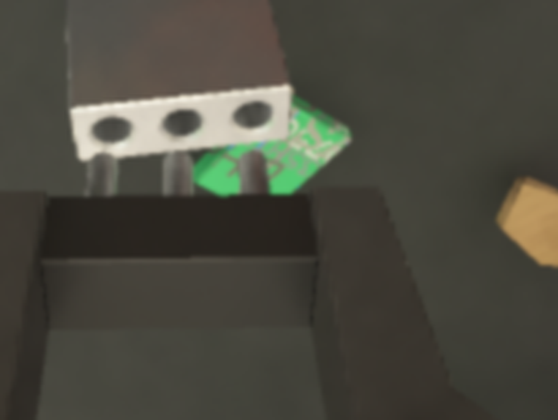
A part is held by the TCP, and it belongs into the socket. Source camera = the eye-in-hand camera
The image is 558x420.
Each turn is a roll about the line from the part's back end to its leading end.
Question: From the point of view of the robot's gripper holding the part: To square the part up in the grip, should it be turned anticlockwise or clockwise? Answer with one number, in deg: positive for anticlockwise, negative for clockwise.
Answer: 0.0
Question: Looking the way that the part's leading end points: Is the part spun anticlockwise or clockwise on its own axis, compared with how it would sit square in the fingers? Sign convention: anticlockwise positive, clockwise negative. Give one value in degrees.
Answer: 0.0
